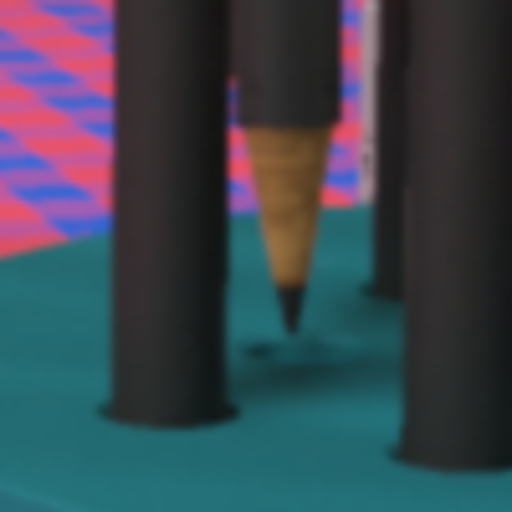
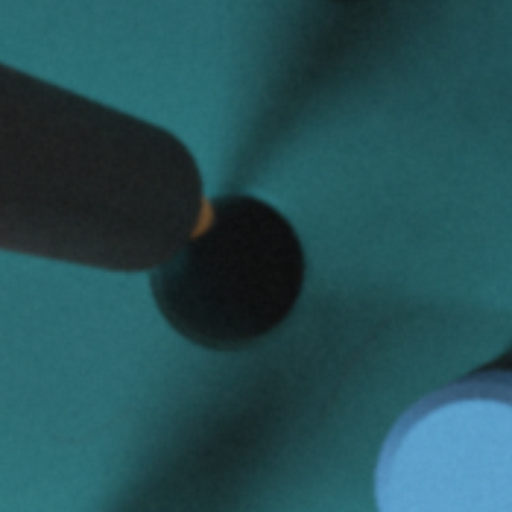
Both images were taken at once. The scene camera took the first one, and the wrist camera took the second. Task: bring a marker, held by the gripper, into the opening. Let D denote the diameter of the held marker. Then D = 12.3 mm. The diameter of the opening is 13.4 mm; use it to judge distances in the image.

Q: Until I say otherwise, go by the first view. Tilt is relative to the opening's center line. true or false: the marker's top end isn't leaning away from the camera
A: false
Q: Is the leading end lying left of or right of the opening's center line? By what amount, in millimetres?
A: left, 1.3 mm
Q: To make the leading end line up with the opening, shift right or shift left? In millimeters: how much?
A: right, 1.3 mm
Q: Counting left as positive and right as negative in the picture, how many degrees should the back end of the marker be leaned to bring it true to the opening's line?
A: -1.7°
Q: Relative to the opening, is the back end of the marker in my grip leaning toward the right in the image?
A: No
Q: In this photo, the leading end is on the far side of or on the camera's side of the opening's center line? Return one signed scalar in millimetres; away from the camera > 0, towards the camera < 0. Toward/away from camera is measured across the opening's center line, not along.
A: 4.5
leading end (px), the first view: [291, 335]
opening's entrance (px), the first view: [303, 347]
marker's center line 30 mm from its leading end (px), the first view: [287, 72]
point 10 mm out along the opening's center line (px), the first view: [304, 260]
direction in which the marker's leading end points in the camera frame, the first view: [0.04, 0.99, 0.11]
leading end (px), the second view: [209, 220]
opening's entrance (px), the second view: [229, 267]
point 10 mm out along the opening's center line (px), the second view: [203, 271]
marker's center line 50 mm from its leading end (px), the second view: [20, 165]
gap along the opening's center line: 0.2 mm
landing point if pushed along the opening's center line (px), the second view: [210, 220]
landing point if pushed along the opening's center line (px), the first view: [291, 337]
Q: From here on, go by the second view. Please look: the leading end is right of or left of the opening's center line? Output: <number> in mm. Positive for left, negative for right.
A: 1.8
